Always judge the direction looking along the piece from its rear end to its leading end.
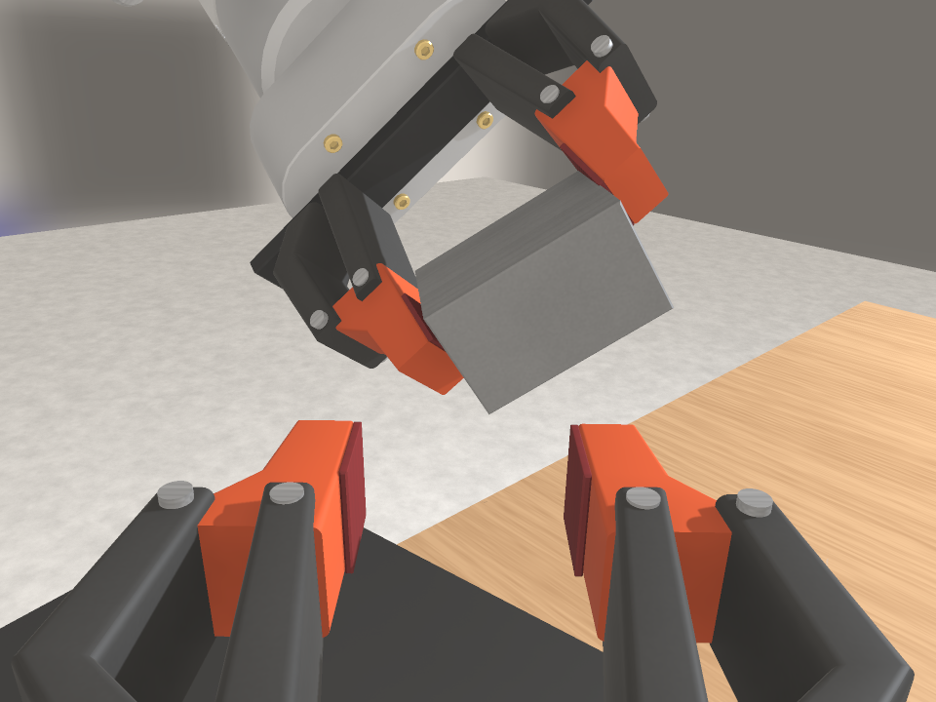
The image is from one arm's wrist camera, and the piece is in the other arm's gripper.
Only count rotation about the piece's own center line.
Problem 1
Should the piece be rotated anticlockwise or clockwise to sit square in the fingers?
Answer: Clockwise
